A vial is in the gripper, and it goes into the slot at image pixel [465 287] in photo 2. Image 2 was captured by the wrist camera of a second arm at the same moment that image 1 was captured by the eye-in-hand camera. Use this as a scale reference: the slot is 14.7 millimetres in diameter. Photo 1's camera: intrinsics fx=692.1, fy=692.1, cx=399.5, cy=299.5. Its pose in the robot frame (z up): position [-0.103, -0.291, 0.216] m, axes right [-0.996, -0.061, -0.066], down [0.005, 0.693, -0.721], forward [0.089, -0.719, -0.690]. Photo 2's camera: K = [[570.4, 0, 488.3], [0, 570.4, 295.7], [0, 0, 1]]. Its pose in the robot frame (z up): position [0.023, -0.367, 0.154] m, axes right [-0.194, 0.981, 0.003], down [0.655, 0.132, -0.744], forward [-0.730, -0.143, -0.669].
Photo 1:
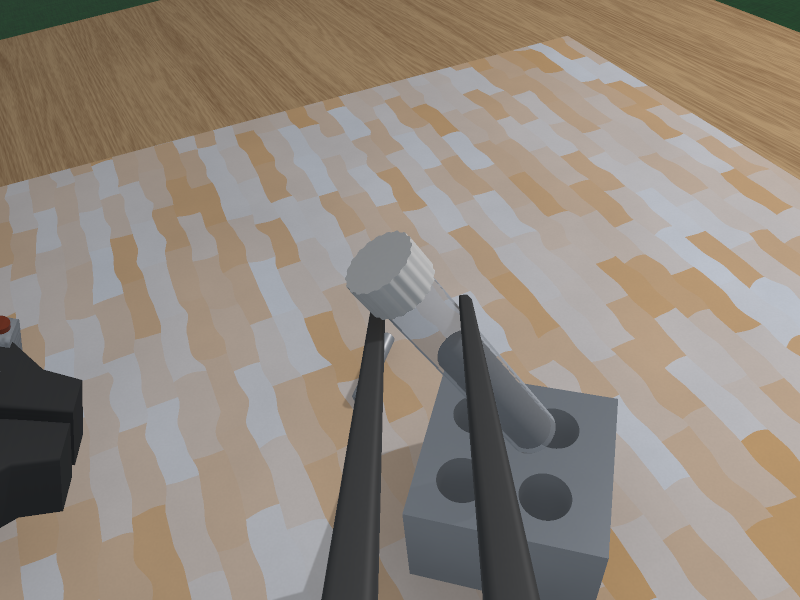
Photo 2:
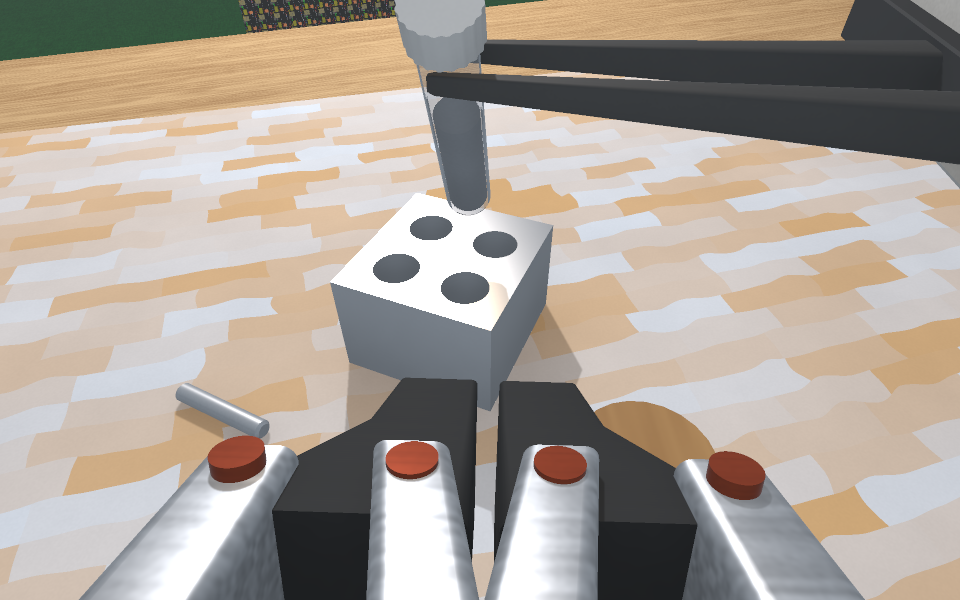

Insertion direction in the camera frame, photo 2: [0.00, 0.74, 0.67]
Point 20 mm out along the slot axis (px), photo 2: [463, 233]
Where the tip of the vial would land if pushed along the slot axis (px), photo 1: [529, 472]
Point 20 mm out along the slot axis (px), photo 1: [461, 439]
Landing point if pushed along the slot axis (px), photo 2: [470, 248]
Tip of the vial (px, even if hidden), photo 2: [468, 197]
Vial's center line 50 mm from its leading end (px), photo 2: [452, 87]
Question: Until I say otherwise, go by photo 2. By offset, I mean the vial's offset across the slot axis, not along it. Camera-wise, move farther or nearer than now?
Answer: Nearer
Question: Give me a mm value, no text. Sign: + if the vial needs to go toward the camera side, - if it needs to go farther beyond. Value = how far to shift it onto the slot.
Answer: 19
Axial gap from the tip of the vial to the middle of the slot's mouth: 19 mm
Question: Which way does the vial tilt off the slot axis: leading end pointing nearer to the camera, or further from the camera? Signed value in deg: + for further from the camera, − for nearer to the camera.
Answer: 29
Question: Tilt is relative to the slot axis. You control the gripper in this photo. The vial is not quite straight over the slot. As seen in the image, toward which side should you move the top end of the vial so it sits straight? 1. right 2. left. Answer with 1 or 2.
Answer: 1
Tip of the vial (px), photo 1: [533, 432]
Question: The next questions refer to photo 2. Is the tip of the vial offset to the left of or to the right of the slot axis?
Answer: Right
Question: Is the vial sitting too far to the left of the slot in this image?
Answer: No
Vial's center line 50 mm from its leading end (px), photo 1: [437, 327]
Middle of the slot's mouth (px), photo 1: [461, 479]
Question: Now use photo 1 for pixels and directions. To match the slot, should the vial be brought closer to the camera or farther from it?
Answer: Closer
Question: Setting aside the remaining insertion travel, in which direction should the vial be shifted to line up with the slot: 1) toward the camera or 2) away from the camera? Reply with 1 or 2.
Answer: 1
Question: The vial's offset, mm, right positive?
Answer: 19 mm
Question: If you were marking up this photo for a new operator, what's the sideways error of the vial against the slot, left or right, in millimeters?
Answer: Right, 19 mm
